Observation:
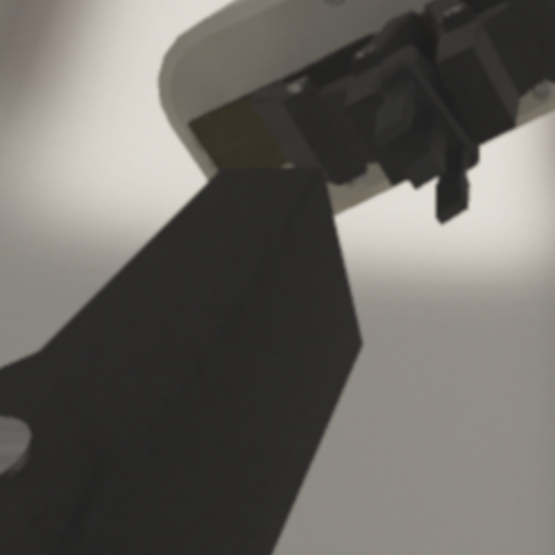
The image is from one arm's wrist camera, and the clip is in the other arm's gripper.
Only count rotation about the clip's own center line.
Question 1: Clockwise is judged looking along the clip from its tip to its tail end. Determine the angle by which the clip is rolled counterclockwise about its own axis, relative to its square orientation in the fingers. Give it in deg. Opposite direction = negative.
6
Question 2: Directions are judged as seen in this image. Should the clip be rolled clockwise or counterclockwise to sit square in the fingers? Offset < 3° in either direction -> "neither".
clockwise
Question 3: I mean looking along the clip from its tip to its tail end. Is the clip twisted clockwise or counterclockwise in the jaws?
counterclockwise
